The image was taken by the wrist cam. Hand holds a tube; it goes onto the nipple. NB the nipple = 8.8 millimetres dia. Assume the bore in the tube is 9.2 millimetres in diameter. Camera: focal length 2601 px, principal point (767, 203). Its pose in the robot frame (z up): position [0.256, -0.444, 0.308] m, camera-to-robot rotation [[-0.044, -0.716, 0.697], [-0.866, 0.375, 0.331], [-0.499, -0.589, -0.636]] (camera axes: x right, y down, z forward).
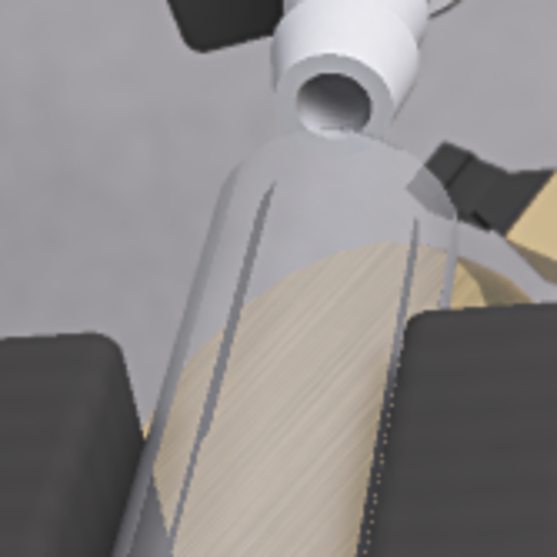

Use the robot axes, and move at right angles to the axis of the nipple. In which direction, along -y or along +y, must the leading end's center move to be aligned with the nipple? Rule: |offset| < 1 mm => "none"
-y
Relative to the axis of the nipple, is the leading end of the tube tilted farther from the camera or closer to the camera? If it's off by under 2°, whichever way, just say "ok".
ok
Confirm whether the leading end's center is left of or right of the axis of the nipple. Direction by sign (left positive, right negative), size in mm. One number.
-1.8
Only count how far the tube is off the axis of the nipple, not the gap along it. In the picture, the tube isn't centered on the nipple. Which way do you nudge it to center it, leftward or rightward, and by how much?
Leftward, 1.8 mm
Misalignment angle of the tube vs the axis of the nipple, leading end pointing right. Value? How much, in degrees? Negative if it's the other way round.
0
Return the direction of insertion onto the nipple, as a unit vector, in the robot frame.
[0.97, 0.09, -0.21]
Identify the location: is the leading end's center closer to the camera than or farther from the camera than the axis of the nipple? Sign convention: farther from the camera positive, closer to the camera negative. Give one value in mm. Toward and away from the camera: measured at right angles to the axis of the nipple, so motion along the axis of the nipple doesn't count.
4.3
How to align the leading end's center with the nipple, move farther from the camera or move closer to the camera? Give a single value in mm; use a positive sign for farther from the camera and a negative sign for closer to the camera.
-4.3
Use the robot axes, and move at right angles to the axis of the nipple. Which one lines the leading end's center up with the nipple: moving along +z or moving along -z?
+z
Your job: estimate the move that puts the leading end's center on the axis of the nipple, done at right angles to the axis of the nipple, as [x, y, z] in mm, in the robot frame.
[1.1, -1.8, 4.2]
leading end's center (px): (337, 230)
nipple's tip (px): (333, 105)
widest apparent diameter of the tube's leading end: 246 px
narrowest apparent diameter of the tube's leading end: 201 px
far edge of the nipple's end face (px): (322, 154)
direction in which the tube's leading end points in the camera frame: [-0.02, -0.54, 0.84]
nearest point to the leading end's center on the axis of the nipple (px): (320, 161)
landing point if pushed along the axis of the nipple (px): (350, 173)
